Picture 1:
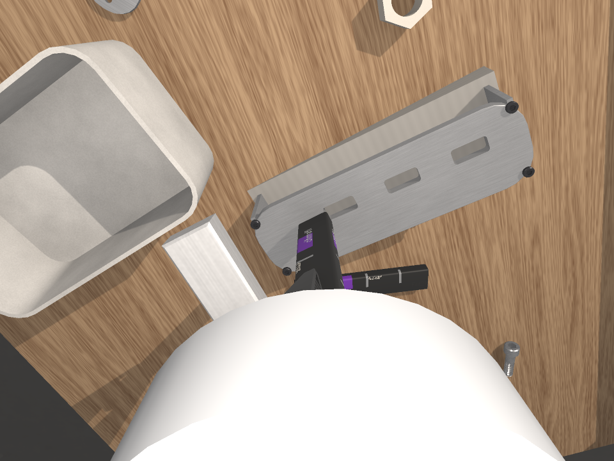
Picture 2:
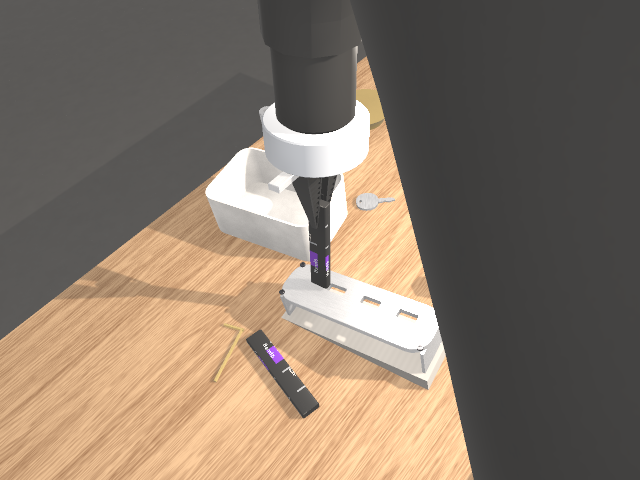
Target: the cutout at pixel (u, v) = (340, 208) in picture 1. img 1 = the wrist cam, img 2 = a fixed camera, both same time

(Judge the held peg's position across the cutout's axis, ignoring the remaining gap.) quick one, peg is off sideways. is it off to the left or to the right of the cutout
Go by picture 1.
to the left
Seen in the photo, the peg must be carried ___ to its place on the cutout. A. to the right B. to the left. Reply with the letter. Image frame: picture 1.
A
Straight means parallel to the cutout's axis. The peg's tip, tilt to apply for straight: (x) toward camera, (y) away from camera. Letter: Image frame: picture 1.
x
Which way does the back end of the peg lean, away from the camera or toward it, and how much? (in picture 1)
Toward the camera, 11.0 degrees.
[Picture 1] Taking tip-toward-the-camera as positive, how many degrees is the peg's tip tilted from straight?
-11.0 degrees
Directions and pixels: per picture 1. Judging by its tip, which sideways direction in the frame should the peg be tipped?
Right
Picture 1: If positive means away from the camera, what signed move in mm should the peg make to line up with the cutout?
-8.2 mm
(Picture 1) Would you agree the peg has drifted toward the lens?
No
